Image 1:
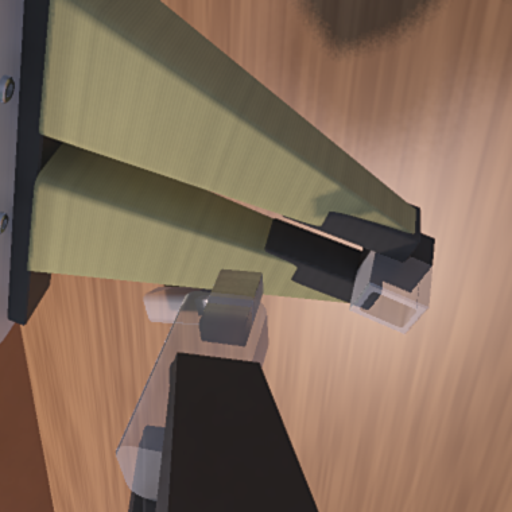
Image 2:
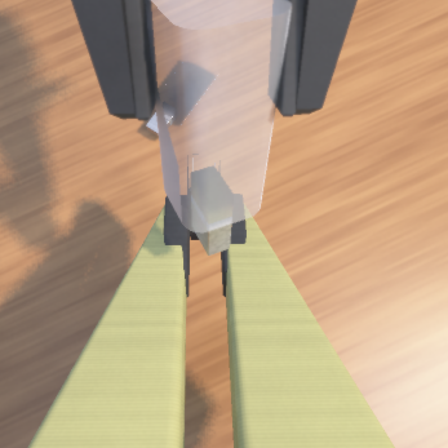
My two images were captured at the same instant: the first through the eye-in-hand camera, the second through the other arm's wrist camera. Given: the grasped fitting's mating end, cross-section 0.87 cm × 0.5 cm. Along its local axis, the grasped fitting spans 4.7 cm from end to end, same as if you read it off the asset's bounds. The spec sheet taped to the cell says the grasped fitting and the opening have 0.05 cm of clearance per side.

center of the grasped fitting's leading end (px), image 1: [242, 279]
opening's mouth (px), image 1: [387, 310]
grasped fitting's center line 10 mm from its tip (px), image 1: [229, 313]
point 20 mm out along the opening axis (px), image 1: [376, 381]
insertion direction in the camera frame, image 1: [0.35, -0.67, 0.65]
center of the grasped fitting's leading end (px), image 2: [210, 238]
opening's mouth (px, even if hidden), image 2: [203, 168]
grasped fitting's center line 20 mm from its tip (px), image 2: [211, 165]
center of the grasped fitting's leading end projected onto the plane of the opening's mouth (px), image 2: [210, 259]
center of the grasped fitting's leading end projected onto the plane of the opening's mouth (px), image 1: [251, 256]
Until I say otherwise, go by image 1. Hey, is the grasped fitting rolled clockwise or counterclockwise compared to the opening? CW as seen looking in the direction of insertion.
counterclockwise
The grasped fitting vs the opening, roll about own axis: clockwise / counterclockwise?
counterclockwise
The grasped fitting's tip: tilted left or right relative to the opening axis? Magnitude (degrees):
1° left
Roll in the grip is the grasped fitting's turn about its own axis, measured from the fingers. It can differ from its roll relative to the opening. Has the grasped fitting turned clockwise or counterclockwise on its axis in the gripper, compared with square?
counterclockwise
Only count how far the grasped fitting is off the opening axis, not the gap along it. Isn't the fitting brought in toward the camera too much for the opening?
Yes
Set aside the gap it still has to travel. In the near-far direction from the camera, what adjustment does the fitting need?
Move it farther from the camera.
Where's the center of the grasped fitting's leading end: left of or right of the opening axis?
left
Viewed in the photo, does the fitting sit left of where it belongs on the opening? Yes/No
Yes
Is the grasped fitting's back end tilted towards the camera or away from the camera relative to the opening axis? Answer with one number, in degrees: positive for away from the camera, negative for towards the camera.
+1
